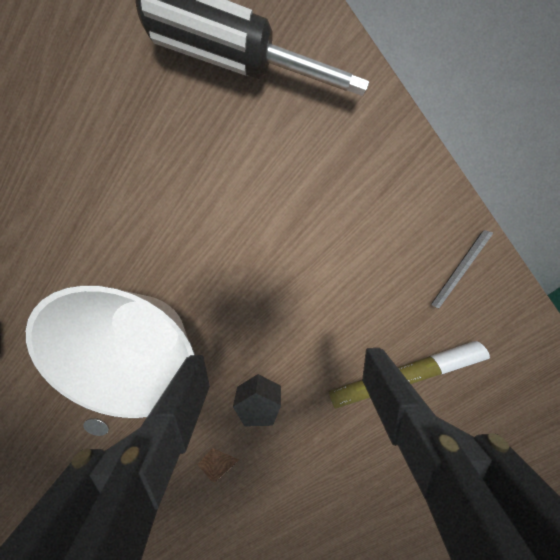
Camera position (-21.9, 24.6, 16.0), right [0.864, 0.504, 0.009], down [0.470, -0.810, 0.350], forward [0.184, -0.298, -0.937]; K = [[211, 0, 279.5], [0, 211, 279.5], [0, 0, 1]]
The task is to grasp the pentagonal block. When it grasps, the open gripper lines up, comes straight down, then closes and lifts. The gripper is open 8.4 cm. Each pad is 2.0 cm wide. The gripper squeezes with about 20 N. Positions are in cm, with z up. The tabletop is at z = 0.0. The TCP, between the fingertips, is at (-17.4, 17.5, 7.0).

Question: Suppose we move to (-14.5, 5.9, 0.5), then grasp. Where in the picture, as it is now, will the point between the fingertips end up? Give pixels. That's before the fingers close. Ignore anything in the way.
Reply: (249, 410)

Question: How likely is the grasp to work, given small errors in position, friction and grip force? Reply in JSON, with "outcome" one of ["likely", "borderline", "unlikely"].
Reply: {"outcome": "likely"}
